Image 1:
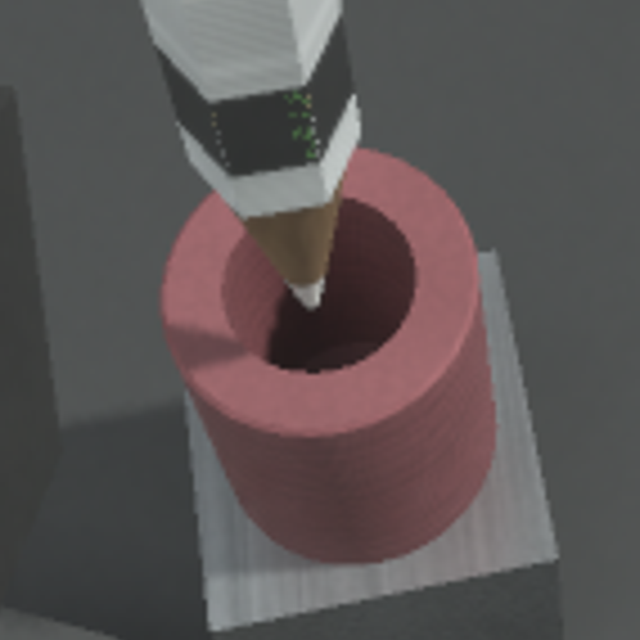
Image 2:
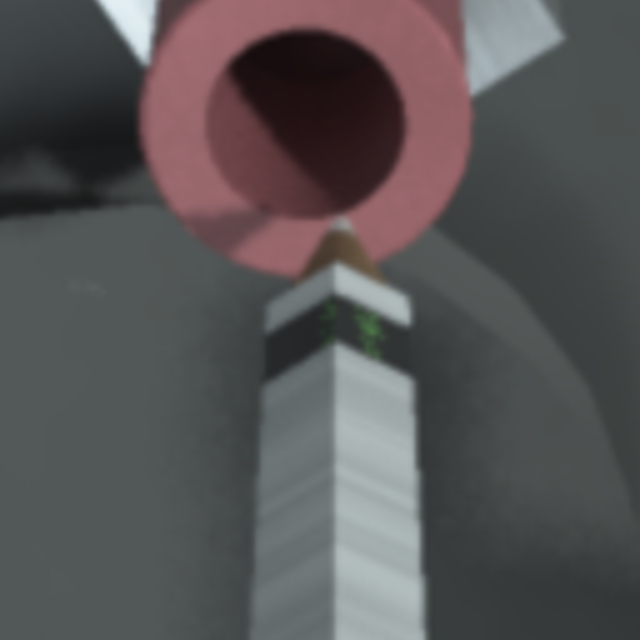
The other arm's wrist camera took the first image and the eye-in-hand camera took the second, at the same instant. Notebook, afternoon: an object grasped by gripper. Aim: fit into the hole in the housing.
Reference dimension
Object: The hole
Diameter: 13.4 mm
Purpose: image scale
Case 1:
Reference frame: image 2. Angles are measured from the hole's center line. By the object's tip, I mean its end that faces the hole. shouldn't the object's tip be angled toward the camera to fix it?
yes
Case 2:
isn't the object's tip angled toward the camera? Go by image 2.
no
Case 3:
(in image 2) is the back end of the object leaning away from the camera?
no
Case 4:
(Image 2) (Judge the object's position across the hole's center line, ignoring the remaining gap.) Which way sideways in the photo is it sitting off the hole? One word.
right
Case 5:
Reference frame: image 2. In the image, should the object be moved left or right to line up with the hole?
Left
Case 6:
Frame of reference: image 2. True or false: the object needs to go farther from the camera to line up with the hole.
False
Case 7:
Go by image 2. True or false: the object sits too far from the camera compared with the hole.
True
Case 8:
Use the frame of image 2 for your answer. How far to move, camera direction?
4 mm toward the camera.
